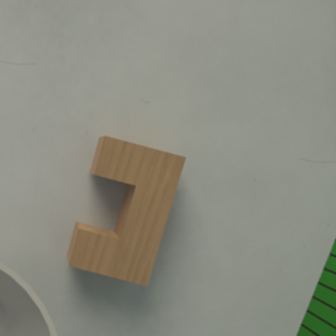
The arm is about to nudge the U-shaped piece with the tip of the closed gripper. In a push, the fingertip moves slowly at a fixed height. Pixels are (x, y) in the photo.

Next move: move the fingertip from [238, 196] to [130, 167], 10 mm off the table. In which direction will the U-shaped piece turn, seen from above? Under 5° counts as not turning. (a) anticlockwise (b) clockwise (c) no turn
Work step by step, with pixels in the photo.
In the photo, it goes mostly left.
The center of mass is at [127, 210].
The push's line passes above the center of mass.
Pushing left, above the center of mass, turns it counterclockwise.
Answer: a
